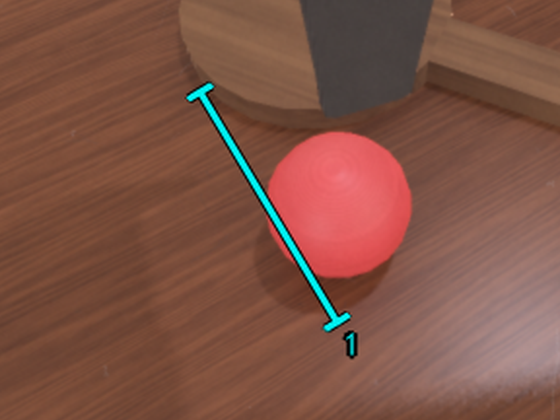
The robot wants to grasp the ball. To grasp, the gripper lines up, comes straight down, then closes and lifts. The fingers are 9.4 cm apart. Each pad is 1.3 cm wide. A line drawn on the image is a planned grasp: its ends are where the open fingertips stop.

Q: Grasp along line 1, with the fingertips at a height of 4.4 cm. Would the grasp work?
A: No
